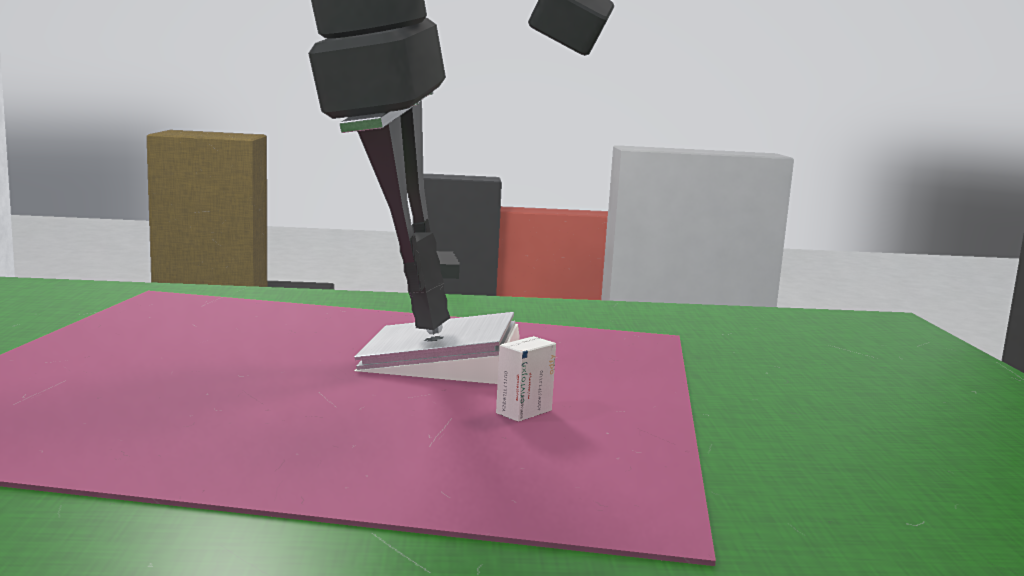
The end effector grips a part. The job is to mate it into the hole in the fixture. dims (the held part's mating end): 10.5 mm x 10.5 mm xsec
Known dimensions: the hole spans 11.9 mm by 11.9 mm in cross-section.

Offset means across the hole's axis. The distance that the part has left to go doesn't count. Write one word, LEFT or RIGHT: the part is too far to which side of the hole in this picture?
RIGHT
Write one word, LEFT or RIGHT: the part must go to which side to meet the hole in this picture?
LEFT
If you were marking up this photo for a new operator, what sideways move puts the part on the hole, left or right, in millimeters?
Left, 1.4 mm
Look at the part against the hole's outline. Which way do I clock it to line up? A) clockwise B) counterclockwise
B
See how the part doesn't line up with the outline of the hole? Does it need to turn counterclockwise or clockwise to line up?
counterclockwise
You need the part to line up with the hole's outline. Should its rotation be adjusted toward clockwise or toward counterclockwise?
It should be adjusted toward counterclockwise.
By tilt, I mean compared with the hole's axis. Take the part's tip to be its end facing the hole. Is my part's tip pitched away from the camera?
Yes.
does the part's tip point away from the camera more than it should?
yes
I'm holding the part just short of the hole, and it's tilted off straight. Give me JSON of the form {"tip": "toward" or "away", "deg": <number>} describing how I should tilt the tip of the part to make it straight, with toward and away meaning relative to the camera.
{"tip": "toward", "deg": 8.3}
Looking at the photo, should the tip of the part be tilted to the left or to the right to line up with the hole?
To the left.
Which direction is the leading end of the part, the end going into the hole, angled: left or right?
right
